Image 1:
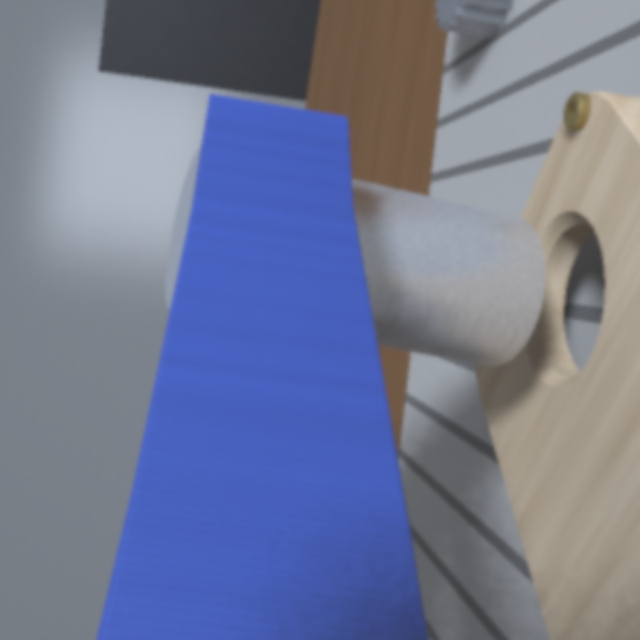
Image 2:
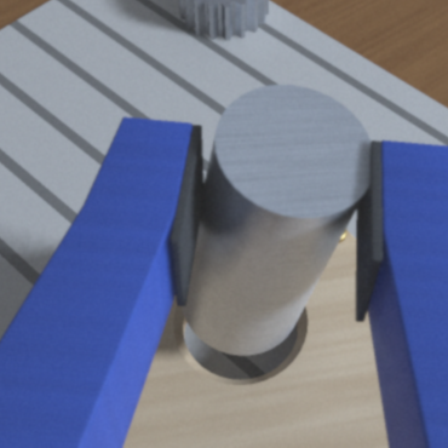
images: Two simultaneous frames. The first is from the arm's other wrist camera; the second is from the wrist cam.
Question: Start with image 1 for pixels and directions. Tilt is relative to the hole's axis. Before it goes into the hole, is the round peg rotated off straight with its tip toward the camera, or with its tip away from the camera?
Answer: It's rotated with its tip away from the camera.
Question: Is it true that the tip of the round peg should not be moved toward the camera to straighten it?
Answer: No
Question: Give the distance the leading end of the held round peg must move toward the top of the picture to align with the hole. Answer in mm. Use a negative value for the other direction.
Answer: 0
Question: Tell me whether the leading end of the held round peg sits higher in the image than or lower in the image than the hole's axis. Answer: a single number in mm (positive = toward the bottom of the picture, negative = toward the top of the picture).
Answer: 0
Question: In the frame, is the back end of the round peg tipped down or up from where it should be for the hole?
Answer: up
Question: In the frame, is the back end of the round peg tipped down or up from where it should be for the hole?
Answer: up
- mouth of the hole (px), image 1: (559, 297)
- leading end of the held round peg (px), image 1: (499, 290)
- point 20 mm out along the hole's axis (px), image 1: (431, 281)
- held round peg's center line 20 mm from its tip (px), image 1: (377, 265)
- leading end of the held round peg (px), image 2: (240, 297)
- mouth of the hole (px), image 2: (241, 320)
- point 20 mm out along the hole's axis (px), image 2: (240, 268)
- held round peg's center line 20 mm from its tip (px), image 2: (259, 246)
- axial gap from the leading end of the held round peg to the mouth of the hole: 9 mm
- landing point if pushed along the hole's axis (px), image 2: (241, 320)
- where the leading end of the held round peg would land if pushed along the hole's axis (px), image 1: (559, 297)
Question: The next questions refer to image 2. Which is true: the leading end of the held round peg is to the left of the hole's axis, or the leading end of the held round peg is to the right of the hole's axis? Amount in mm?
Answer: 0 mm
